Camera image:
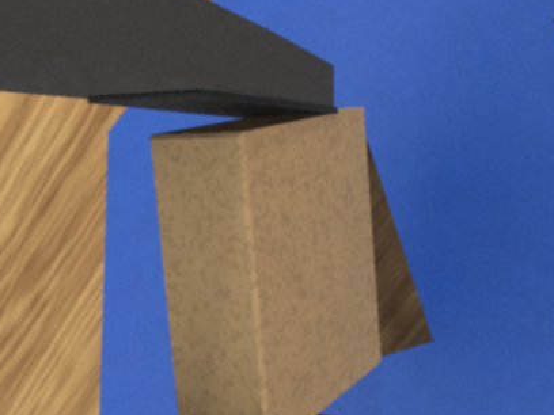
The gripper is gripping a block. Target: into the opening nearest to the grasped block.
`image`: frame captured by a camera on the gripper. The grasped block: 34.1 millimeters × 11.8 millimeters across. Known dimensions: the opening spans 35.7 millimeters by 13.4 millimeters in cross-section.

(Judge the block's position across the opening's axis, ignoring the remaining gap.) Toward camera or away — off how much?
4.0 mm toward the camera.
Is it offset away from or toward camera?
Toward
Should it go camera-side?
No.
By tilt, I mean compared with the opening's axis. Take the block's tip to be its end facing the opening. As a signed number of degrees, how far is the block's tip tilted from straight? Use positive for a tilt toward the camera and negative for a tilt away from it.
-2.1°
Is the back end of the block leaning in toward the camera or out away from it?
toward
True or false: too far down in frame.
False
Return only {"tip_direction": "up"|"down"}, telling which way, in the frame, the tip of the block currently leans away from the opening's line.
{"tip_direction": "up"}
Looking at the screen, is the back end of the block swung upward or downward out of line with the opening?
downward
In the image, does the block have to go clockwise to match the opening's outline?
No.
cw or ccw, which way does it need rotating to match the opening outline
ccw
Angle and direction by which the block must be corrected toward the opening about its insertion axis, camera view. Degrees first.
20.2° counterclockwise
